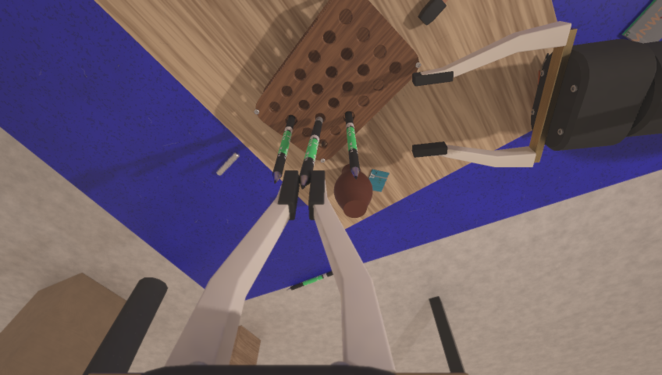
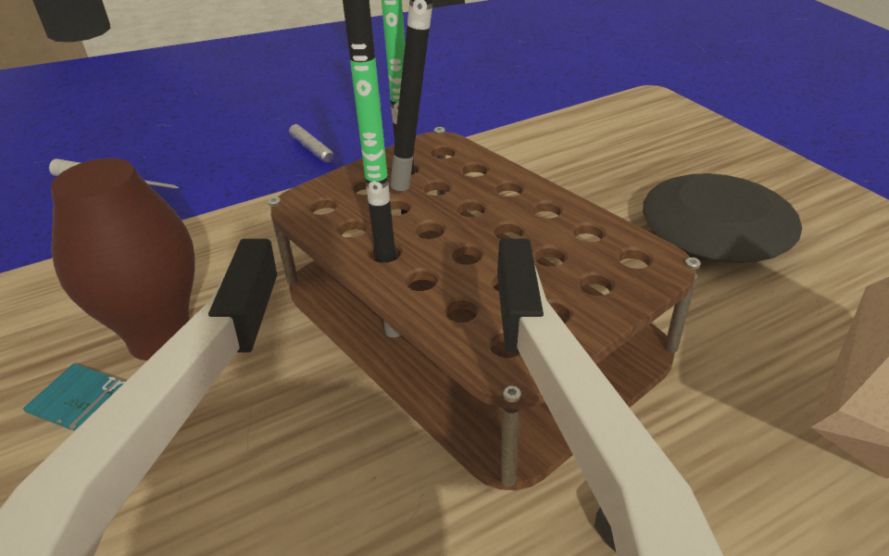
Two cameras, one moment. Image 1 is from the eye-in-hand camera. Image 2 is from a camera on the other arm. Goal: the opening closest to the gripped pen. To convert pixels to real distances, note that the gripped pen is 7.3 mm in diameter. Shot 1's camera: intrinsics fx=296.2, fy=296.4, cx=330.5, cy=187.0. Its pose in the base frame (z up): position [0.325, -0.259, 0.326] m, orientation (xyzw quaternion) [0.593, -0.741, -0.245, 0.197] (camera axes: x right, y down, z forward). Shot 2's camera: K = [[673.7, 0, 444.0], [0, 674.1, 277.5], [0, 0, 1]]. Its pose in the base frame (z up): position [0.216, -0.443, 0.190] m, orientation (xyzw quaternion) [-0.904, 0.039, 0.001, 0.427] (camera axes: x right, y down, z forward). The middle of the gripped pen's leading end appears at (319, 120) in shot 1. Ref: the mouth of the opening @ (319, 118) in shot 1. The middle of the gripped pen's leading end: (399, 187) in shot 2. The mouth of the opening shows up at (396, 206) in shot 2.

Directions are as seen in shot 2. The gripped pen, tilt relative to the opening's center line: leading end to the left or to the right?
Left
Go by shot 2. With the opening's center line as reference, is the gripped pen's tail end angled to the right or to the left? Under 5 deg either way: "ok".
Right
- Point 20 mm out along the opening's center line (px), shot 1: (319, 127)
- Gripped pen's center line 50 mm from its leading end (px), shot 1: (315, 135)
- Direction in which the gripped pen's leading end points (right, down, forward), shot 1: [0.03, -0.45, 0.89]
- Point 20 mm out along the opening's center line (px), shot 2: (391, 161)
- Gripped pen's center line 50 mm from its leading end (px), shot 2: (414, 61)
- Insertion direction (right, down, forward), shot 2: [0.04, 0.77, 0.64]
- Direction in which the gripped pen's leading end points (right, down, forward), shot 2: [-0.14, 0.76, 0.63]
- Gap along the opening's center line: 8.5 mm
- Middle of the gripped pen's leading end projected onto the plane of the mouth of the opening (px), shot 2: (401, 206)
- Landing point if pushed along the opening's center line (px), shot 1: (319, 116)
